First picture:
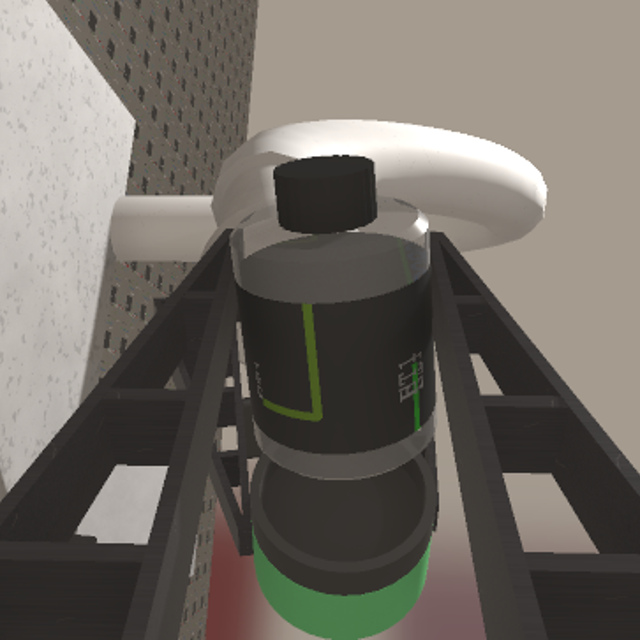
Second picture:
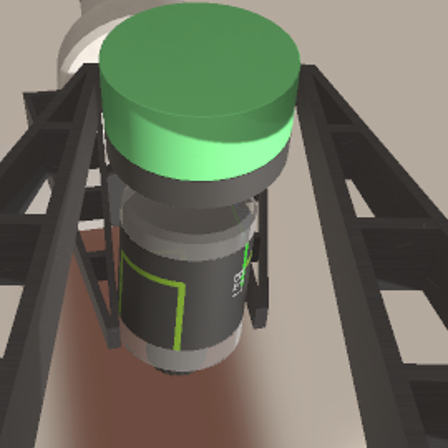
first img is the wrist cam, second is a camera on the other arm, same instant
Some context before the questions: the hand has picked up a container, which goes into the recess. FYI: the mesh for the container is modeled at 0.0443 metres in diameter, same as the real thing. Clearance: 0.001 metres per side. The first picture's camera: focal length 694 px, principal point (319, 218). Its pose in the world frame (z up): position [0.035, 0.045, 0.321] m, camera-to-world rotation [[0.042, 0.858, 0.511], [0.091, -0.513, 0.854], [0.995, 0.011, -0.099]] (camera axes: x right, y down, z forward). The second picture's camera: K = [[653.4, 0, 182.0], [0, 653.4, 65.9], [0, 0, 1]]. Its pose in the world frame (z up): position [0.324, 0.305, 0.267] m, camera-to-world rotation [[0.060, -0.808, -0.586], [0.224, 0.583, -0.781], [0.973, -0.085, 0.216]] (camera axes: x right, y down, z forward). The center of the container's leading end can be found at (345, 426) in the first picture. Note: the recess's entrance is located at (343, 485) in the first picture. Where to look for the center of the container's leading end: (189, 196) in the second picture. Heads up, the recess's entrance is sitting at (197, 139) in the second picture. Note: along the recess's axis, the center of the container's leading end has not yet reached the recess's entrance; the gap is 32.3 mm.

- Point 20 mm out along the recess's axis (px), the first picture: (344, 434)
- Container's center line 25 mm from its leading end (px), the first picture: (337, 334)
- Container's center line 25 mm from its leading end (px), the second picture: (184, 259)
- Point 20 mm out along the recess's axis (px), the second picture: (195, 189)
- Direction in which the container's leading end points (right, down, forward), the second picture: [0.07, -0.93, -0.37]
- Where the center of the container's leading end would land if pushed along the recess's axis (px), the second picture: (191, 120)
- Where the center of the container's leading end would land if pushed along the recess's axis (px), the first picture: (342, 512)

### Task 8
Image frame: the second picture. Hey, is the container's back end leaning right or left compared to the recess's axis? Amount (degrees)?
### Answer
Left, 3 degrees

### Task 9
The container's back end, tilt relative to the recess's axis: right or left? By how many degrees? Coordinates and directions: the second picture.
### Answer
Left, 3 degrees

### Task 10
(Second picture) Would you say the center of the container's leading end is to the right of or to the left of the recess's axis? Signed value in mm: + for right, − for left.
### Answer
-1.8

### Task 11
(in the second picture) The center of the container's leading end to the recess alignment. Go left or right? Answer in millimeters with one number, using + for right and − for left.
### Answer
+1.8

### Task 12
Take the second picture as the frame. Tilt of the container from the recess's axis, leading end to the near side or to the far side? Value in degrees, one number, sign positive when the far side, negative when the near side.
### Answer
+14

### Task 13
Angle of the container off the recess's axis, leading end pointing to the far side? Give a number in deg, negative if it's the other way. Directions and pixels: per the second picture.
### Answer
+14

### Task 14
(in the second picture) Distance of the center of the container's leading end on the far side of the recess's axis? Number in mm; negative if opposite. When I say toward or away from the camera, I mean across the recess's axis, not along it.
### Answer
+8.6

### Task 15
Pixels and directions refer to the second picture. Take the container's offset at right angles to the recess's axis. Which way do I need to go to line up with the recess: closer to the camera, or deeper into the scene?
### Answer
Closer to the camera.
